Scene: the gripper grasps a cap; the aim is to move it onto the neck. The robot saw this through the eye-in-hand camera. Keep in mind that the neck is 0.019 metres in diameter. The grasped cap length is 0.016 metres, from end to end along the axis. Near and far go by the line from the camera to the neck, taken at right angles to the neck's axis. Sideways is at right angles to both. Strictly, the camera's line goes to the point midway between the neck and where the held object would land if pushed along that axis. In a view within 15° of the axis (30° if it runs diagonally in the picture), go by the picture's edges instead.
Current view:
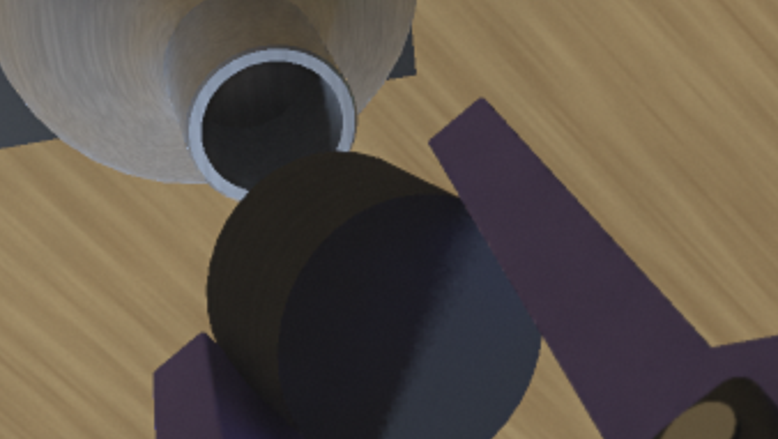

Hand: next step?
Swing the cap's rear end 15° left and 6° away from the camera, pivoting on its leading end. Shift the cap 1.1 mm right. Then slide it straight on.
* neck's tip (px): (272, 127)
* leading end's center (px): (329, 280)
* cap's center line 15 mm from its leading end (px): (405, 332)
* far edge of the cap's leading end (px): (381, 387)
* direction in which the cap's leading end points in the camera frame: [-0.29, -0.10, 0.95]
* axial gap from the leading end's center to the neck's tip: 32.8 mm
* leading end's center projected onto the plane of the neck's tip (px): (263, 132)
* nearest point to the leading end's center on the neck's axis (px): (340, 274)
